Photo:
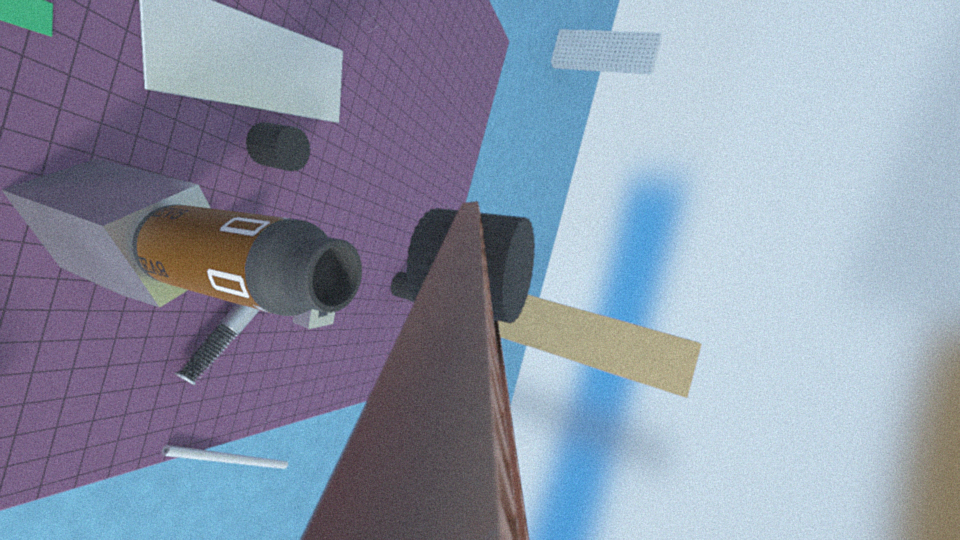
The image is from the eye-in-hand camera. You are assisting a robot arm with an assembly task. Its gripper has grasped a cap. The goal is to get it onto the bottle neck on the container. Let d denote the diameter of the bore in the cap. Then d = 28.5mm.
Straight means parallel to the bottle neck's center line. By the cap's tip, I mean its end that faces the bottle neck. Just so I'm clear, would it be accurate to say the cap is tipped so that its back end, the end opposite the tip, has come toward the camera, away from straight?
No
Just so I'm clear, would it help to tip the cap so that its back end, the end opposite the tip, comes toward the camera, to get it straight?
Yes
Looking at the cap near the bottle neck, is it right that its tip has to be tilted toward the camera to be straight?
No
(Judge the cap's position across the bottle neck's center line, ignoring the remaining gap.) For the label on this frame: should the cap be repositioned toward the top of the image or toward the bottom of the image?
Bottom
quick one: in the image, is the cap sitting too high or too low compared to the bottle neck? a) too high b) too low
a
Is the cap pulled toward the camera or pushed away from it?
pushed
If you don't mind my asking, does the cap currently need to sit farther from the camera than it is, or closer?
closer
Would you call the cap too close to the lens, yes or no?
No
